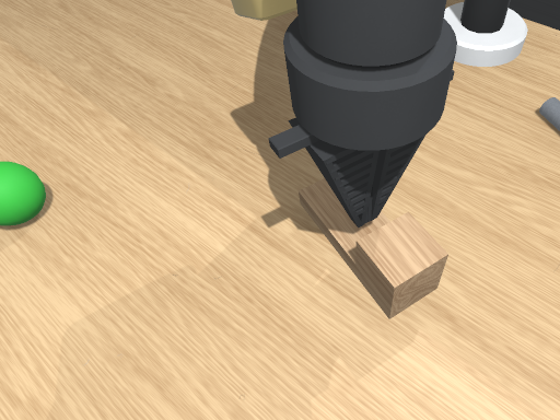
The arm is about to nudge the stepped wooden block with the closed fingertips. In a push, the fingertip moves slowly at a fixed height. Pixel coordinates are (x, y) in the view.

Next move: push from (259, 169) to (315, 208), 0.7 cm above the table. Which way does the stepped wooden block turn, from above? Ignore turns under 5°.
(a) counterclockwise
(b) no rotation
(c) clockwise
b
